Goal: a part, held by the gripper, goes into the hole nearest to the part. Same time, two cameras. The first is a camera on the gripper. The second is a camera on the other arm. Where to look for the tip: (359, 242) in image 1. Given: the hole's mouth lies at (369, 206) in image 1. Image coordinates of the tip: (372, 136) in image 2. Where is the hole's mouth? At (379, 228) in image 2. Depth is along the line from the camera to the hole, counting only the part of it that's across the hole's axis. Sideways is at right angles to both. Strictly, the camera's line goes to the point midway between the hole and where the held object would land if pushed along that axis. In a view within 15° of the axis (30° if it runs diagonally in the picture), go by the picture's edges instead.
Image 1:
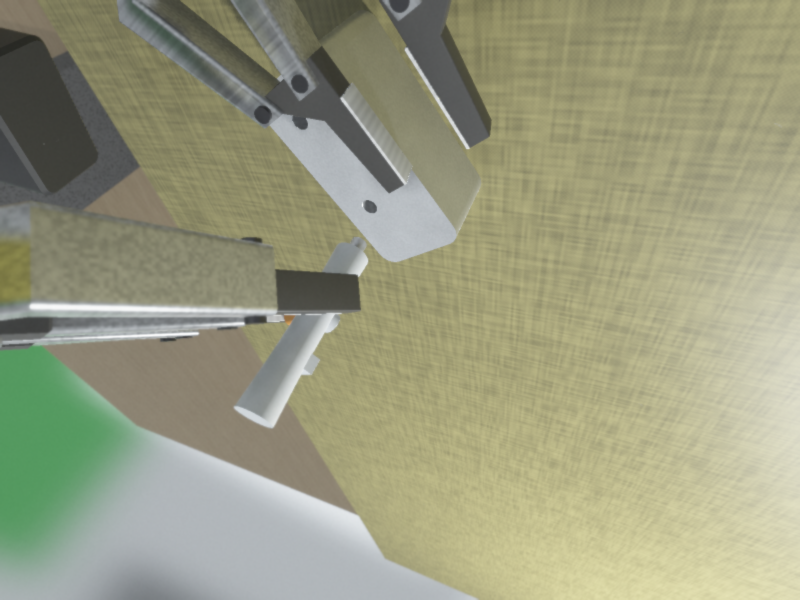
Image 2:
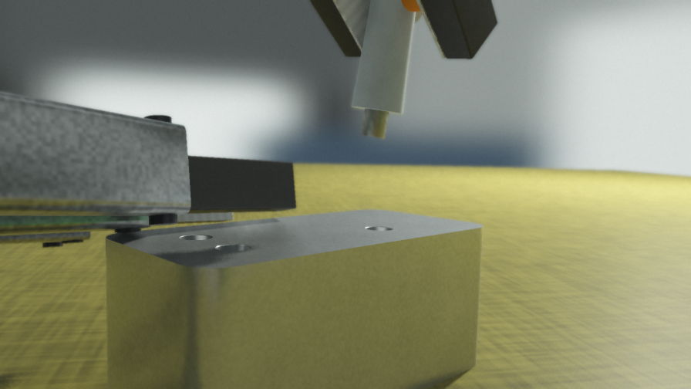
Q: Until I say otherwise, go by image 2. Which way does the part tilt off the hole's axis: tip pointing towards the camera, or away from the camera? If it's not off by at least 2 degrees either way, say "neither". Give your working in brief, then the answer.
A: If it were straight, the part would be seen about 90° from end-on
It's seen about 90° from end-on
Its back end leans 90 - 90 = 0°
=> neither
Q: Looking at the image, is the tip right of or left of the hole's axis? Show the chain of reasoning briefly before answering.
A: Tip at (372, 136), hole at (379, 228)
Gap along the axis ≈ 19.1 mm
Pushed straight in, it lands at (369, 224)
Its miss has a component of 9.4 px left
Scale that way ≈ 4.67 px/mm
Offset = 9.4 / 4.67 = 2.0 mm
=> left
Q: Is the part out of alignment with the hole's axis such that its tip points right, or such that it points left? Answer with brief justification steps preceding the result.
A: Tip at (372, 136)
20 mm back along its center line: (387, 42)
If it were straight, that would be at (375, 42)
The difference has a component of 11.6 px right
At about 4.72 px/mm, that's 11.6 / 4.72 = 2.5 mm
Its back end leans asin(2.5 / 20) = 7° that way, so its tip points left
=> left
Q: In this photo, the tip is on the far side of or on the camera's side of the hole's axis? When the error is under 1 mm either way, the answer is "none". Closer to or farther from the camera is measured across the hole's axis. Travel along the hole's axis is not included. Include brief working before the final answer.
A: Image 2: tip at (372, 136), hole at (379, 228)
Image 1: tip at (359, 242), hole at (369, 206)
Let g be the gap along the axis, d the offset away from image 2's camera, and s the offset to the right in image 2
s ≈ -2.0 mm
In image 2 it looks 19.6 mm out along the axis: 0.99 g + 0.15 d = 19.6
In image 1 it looks 3.9 mm across the axis (right is positive): 0.93 d + 0.37 s = 3.9
Solving: g = 19.0 mm, d = 5.0 mm
=> far side
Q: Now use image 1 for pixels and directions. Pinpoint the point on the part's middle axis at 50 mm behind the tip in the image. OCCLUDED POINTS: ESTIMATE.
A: (279, 374)
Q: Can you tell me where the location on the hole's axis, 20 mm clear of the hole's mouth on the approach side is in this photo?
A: (344, 242)
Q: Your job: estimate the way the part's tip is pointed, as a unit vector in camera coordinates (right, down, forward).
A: [0.39, -0.78, 0.49]
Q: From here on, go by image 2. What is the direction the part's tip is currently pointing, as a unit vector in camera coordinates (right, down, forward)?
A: [-0.15, 0.98, 0.10]
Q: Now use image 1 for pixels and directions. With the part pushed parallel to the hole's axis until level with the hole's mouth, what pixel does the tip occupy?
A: (382, 207)
